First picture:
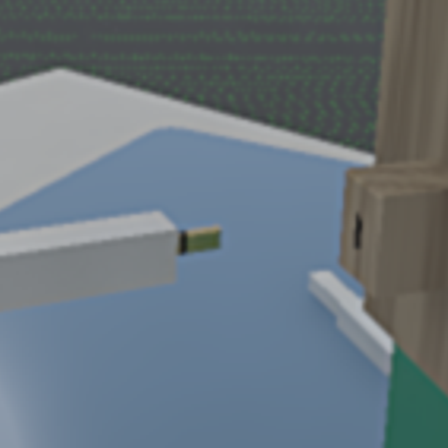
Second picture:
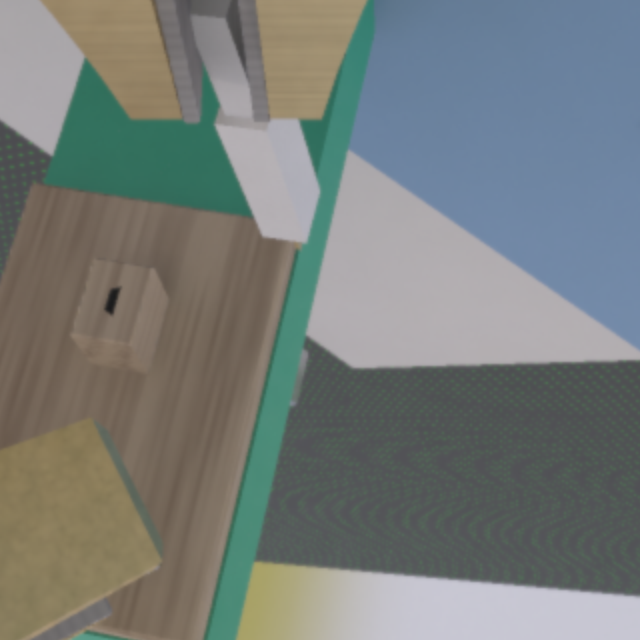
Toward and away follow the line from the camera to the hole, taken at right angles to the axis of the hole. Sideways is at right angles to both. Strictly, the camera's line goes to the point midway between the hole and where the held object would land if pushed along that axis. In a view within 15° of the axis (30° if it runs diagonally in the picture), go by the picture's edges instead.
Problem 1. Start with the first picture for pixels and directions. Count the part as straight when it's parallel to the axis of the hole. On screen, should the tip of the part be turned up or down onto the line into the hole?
down

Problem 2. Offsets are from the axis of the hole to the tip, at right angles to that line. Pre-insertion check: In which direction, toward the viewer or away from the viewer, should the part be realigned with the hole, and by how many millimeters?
Toward the viewer, 35.6 mm

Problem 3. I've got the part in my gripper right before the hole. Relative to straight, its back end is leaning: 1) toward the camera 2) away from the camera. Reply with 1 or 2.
1

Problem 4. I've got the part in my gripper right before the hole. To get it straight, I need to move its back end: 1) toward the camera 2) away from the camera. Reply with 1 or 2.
2
